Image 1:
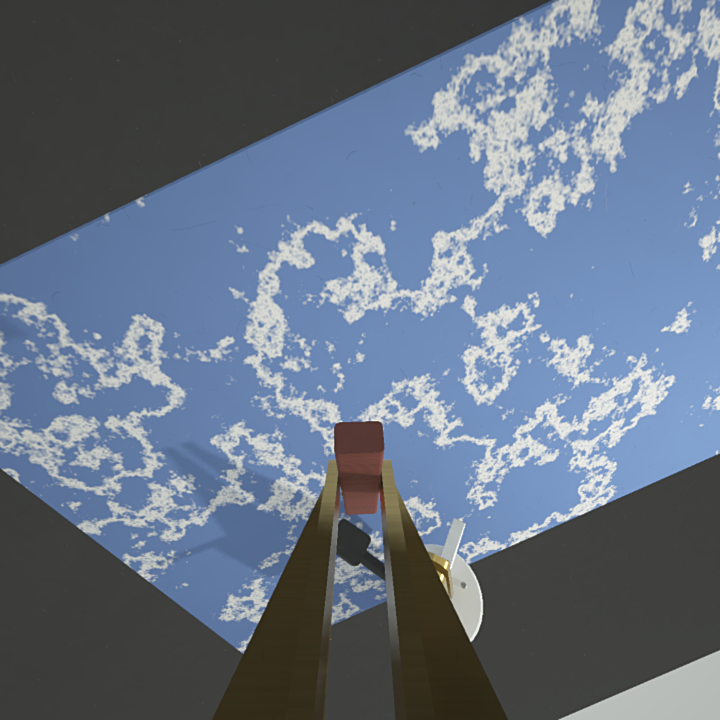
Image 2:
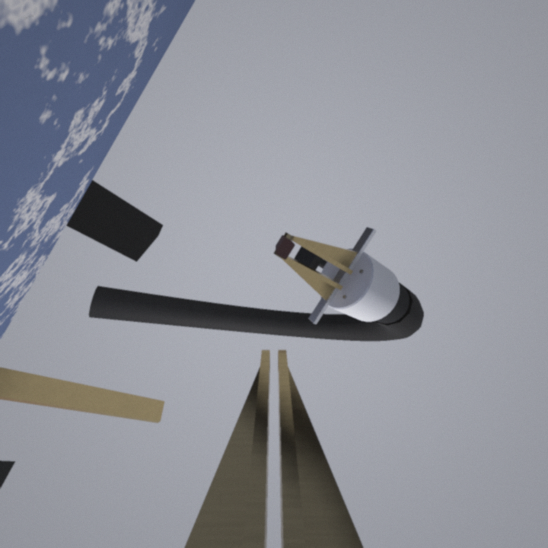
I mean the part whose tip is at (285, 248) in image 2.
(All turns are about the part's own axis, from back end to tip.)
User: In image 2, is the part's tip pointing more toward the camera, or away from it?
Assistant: toward
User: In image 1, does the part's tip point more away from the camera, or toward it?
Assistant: away
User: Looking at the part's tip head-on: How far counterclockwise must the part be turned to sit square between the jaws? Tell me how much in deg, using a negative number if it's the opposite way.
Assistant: +2
